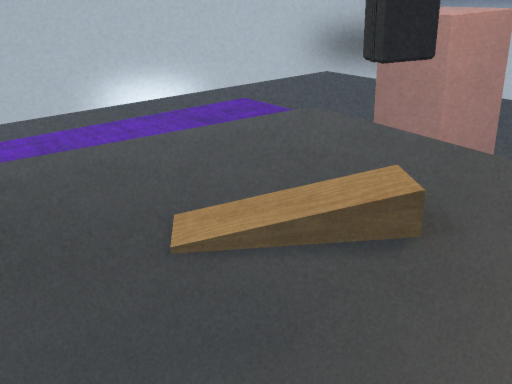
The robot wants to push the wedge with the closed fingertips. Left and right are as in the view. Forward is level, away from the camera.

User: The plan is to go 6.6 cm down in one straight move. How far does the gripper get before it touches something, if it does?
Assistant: About 5.2 cm
